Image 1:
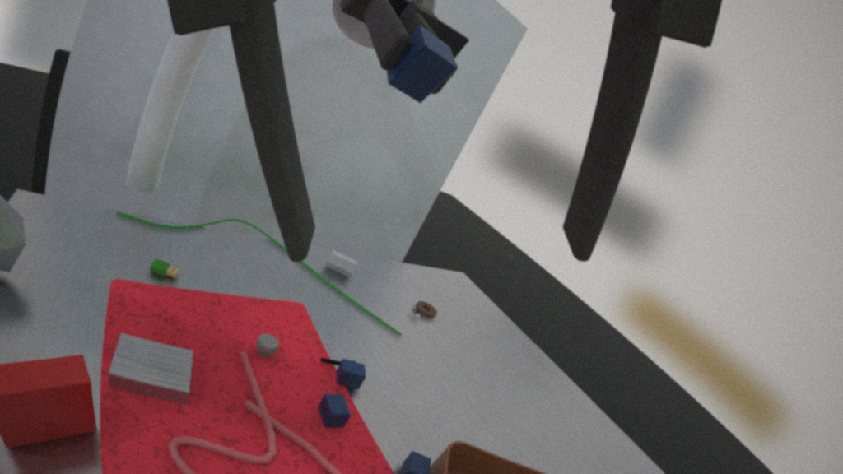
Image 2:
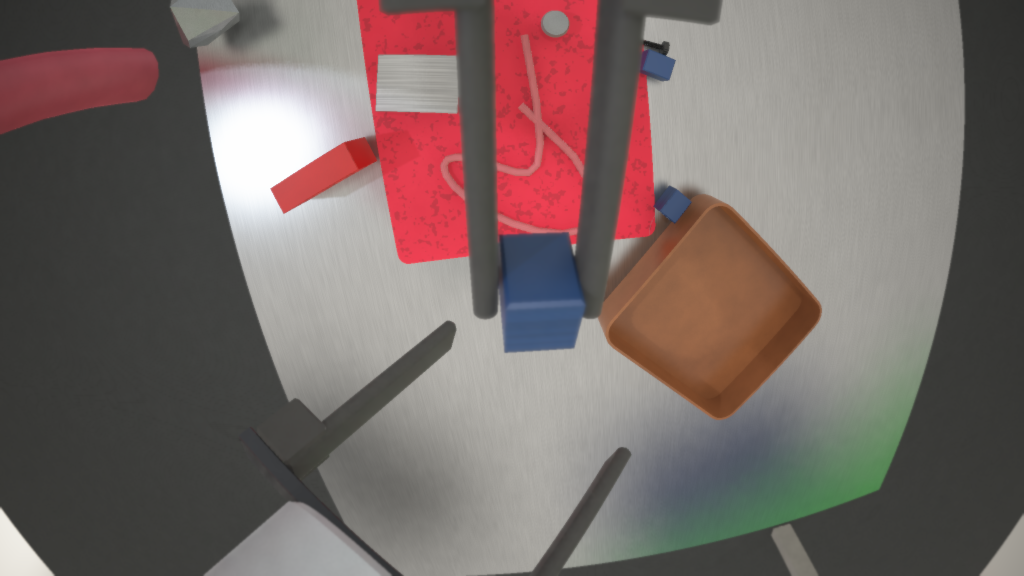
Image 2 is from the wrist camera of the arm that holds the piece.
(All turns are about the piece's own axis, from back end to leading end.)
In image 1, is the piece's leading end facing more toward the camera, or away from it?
toward
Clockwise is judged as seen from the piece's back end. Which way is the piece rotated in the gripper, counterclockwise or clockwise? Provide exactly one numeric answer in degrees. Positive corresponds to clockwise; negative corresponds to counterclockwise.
-5
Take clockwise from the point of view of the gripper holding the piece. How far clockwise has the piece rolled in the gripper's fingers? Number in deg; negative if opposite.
-5
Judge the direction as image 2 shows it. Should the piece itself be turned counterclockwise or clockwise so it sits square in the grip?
clockwise
